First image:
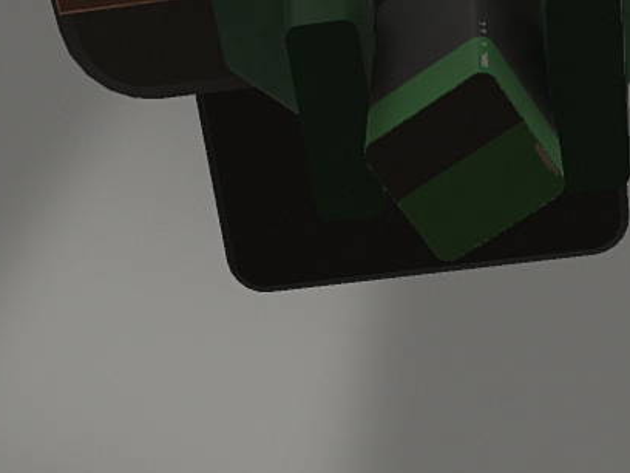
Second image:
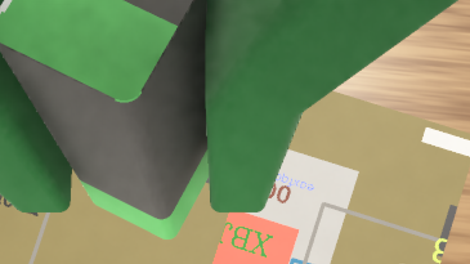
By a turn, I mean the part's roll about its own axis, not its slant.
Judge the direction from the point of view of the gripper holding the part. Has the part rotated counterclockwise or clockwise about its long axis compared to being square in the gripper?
clockwise
